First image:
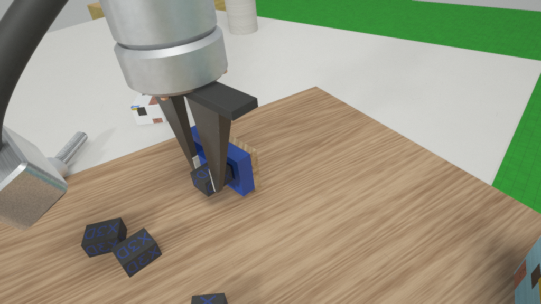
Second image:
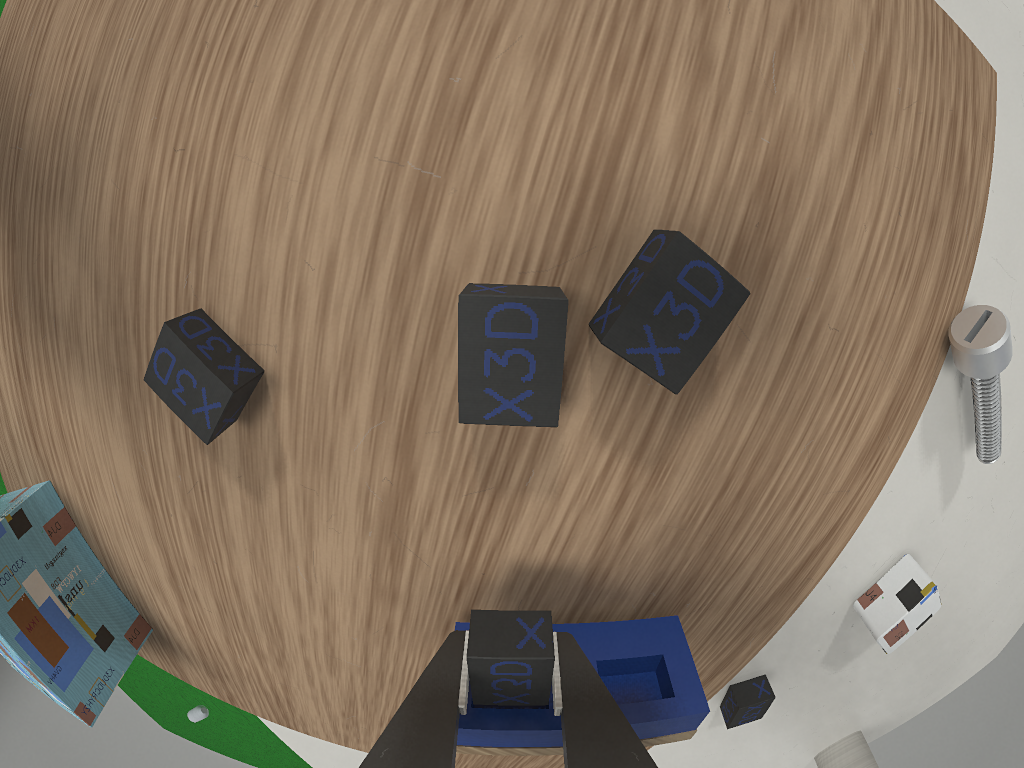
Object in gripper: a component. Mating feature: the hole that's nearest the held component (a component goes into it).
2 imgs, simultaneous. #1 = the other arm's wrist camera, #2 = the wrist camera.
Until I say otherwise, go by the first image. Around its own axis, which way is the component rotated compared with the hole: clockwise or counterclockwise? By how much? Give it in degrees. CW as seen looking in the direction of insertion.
0 degrees
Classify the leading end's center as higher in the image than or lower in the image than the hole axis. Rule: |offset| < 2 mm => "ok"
ok
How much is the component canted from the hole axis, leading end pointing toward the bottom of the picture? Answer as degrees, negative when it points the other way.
0
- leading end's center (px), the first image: (224, 168)
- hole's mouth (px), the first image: (226, 167)
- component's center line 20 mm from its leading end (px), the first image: (203, 181)
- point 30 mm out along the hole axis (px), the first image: (194, 188)
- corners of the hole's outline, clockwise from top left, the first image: (216, 155), (232, 165), (235, 180), (219, 169)
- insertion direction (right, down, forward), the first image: [0.70, -0.48, 0.53]
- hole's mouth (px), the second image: (510, 685)
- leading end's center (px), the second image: (510, 683)
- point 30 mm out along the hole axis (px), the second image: (511, 621)
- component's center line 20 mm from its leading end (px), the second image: (510, 644)
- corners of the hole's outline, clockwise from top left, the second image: (474, 661), (546, 662), (549, 708), (470, 707)
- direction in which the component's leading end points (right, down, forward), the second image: [-0.02, 0.93, 0.37]
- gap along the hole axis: 1.6 mm
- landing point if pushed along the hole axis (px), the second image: (510, 686)
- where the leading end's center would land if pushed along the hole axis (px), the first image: (225, 167)
